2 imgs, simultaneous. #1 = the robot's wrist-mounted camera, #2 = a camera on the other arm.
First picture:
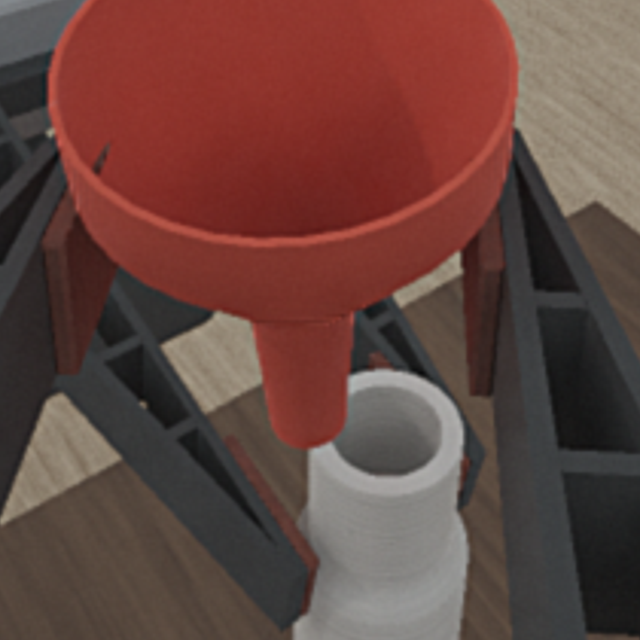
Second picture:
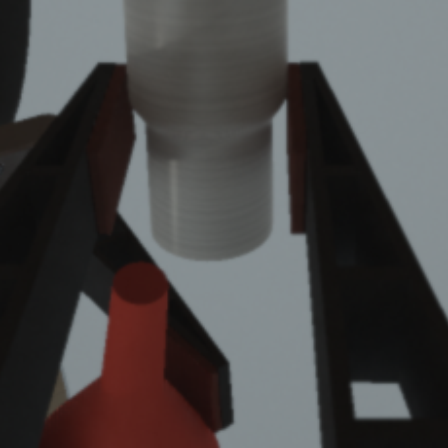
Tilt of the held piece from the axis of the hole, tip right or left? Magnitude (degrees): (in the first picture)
1° right
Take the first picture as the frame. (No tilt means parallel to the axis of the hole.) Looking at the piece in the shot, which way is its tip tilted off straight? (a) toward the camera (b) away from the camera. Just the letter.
b
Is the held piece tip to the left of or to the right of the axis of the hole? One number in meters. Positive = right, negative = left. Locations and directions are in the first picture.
-0.011
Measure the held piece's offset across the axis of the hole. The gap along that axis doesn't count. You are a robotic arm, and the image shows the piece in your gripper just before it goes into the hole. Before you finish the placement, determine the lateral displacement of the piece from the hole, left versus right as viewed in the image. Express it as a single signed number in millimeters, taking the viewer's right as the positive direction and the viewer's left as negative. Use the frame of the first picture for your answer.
-11 mm
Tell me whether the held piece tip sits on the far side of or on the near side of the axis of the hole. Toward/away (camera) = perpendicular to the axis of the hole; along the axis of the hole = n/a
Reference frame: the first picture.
Near side
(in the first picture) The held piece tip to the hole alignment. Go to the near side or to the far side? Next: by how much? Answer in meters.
0.008 m to the far side
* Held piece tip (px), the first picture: (308, 413)
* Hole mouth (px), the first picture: (386, 429)
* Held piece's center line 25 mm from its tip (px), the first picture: (301, 305)
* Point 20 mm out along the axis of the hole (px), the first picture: (391, 331)
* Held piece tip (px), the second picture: (140, 282)
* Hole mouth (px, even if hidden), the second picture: (212, 223)
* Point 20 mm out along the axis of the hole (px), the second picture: (214, 314)
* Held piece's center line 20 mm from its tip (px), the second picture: (134, 357)
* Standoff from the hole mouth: 0.013 m
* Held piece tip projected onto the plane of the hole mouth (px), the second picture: (137, 223)
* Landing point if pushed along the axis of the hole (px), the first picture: (308, 475)
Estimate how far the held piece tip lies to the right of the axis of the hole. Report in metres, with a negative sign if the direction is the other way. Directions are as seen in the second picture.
-0.014
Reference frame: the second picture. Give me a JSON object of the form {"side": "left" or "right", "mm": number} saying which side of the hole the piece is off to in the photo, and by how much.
{"side": "left", "mm": 14}
